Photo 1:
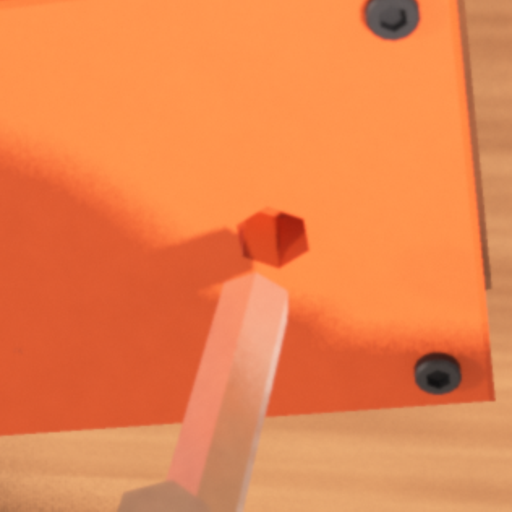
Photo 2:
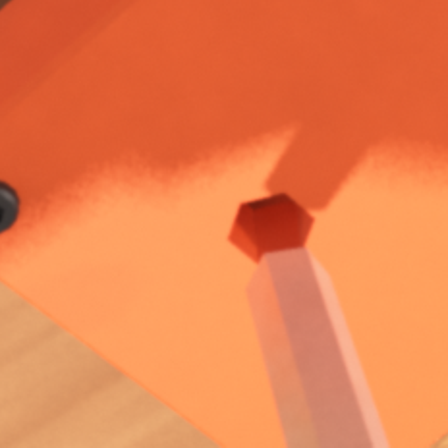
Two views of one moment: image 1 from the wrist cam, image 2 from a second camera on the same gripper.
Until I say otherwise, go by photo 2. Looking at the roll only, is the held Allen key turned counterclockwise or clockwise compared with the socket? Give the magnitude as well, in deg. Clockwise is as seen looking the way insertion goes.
clockwise, 10 degrees
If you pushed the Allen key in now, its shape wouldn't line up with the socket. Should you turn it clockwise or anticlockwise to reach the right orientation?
Turn it anticlockwise.
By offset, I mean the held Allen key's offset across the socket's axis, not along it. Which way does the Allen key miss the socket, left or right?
right
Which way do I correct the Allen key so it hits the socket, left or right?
left
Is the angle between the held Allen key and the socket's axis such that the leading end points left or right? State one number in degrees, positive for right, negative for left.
-6
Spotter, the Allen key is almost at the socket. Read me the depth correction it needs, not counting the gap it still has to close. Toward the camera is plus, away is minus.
-1 mm
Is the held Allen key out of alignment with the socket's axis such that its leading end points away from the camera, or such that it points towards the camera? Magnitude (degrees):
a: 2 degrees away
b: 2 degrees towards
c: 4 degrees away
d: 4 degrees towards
c
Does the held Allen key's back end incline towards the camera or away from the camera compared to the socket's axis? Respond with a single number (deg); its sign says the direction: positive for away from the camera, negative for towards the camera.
-4
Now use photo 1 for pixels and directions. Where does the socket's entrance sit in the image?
(272,238)
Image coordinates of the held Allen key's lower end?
(256,298)
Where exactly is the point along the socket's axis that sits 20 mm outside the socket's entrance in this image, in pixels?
(264,384)
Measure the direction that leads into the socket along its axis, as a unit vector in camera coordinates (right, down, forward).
[0.09, -0.50, 0.86]
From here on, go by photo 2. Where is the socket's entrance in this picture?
(271,229)
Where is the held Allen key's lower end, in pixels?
(286,279)
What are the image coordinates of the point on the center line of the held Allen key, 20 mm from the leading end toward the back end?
(335,439)
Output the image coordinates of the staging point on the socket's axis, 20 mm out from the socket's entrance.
(287,391)
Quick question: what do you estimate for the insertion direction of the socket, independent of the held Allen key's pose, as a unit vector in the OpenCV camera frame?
[-0.13, -0.42, 0.90]
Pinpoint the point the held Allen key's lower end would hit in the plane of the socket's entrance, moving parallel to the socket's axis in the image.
(279,217)
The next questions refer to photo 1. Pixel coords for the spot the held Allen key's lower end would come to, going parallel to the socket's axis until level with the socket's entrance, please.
(260,241)
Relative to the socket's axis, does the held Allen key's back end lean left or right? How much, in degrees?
left, 7 degrees
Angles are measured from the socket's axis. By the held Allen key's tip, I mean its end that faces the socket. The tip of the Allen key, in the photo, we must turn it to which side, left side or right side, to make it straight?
left
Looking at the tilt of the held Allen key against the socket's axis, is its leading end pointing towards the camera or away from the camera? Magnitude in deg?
towards, 1 degree
